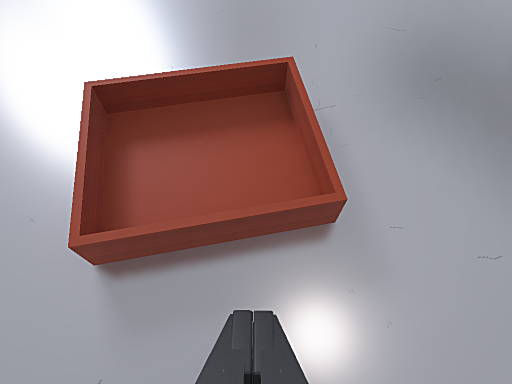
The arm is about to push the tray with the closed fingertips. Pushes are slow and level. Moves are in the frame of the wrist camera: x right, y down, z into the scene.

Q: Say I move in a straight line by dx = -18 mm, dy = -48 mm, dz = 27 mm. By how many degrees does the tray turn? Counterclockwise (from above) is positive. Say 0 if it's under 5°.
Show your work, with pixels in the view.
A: The push goes from (252, 324) to (215, 200).
In the view, it goes mostly up.
The center of mass is at (205, 154).
The push's line passes through the center of mass.
Pushing up, through the center of mass, slides it with almost no turn.
Answer: 0
